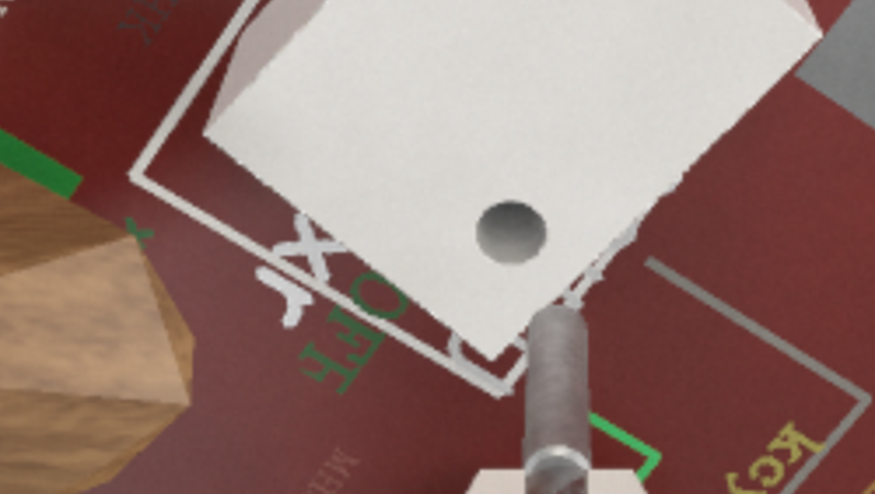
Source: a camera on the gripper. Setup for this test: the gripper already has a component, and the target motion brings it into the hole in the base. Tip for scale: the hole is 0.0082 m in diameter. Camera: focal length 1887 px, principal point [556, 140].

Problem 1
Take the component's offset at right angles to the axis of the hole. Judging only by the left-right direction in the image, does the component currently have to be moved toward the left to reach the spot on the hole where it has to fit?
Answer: Yes

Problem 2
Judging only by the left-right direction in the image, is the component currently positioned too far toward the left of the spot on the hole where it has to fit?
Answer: No

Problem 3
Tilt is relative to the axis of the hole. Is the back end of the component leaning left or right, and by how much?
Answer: Left, 2°

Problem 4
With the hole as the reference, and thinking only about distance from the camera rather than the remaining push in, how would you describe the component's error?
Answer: Closer to the camera than the target
